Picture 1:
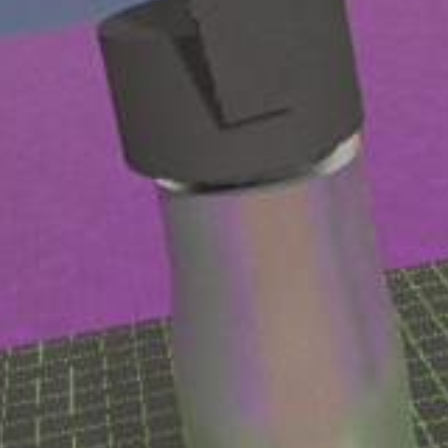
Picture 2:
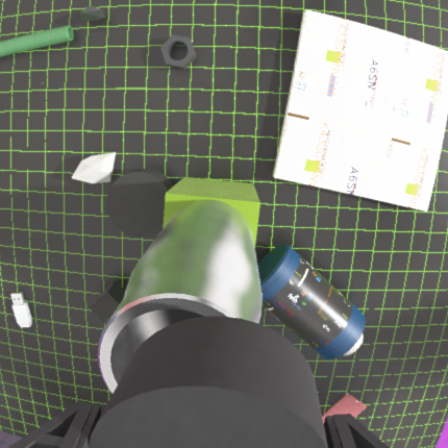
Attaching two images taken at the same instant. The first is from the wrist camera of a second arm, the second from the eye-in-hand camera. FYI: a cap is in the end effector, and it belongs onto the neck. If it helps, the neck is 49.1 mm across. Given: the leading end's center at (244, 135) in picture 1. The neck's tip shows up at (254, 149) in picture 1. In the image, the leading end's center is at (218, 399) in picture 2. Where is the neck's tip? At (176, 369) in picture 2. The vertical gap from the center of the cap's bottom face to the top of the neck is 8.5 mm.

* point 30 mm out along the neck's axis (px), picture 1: (235, 26)
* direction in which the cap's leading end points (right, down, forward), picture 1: [0.19, 0.97, 0.18]
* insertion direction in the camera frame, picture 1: [0.16, 0.96, 0.22]
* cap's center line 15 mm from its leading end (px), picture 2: (213, 434)
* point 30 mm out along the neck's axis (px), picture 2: (158, 435)
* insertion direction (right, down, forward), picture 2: [0.10, -0.14, 0.98]
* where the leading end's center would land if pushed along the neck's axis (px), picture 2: (220, 382)
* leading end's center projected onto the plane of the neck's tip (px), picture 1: (249, 171)
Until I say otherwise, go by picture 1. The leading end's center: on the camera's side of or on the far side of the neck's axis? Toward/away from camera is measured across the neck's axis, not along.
camera's side
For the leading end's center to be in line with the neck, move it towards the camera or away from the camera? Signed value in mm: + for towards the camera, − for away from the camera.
-13.6
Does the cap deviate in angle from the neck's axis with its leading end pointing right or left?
right
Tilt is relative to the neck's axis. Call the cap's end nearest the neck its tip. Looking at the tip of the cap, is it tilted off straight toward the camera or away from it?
Toward
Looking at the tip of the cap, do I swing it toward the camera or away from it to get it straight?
Away
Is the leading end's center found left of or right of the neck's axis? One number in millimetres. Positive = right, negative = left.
-1.9
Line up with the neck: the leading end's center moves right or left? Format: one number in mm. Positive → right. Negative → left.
1.9
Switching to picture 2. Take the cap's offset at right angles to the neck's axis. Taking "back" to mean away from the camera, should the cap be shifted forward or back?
forward
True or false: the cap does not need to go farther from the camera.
True
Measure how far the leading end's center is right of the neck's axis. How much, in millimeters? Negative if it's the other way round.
13.5
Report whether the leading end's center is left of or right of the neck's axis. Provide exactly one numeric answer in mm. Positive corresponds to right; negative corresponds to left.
13.5
